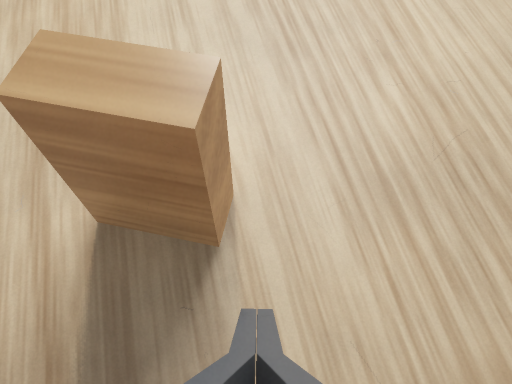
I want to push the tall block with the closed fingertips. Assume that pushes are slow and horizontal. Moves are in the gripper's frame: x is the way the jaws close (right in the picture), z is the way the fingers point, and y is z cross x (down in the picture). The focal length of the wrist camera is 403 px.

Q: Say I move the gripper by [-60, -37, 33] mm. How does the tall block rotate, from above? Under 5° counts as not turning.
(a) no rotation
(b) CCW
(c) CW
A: c

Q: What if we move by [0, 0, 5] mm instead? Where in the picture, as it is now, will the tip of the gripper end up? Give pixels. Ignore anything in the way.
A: [256, 328]

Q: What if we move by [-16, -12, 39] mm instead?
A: [217, 252]

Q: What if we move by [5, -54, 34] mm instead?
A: [275, 146]

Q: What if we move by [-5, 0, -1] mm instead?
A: [239, 338]
